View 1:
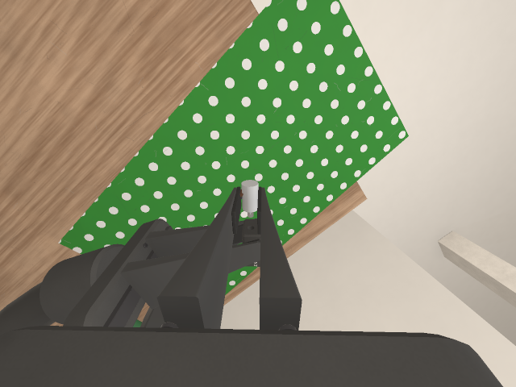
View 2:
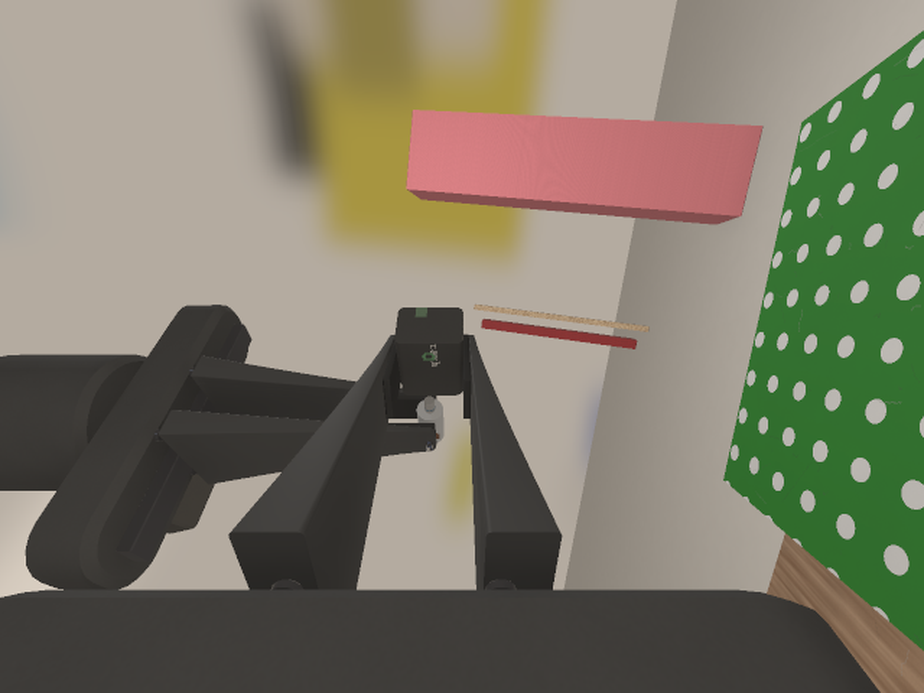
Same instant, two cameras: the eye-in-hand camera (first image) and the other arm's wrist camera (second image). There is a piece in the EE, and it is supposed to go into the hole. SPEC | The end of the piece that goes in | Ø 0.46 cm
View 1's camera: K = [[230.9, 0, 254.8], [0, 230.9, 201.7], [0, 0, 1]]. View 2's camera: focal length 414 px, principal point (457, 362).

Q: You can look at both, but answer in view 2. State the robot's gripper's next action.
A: It's lined up and straight, so slide it straight in.
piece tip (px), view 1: (250, 216)
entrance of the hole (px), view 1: (250, 227)
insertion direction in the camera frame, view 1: [0.01, 0.88, 0.48]
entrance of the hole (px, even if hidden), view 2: (428, 384)
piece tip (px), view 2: (429, 400)
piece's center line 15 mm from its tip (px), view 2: (430, 419)
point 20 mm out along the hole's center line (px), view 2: (430, 411)
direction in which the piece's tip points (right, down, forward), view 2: [0.00, -0.66, -0.75]
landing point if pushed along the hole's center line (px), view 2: (427, 384)
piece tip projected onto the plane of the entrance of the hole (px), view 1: (250, 227)
